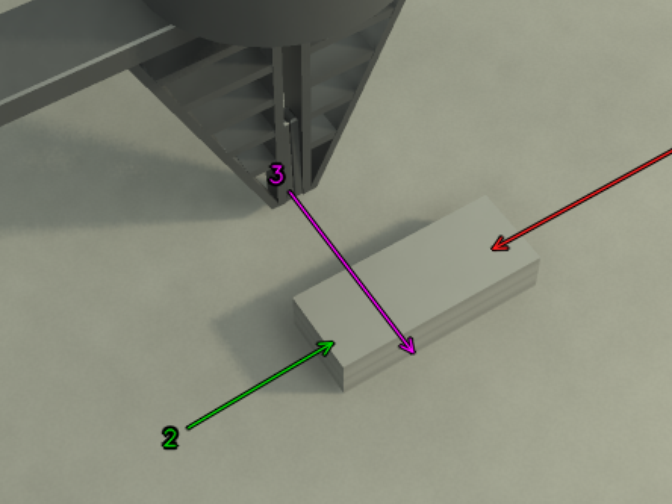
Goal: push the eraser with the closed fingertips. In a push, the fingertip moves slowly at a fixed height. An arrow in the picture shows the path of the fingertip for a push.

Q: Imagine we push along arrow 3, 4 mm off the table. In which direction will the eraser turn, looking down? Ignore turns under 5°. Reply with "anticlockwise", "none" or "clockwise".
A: anticlockwise

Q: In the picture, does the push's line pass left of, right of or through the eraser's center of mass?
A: Left of it

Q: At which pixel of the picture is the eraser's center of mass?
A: (416, 291)

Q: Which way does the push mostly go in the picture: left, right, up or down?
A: down

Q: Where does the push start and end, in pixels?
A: From (289, 192) to (412, 352)
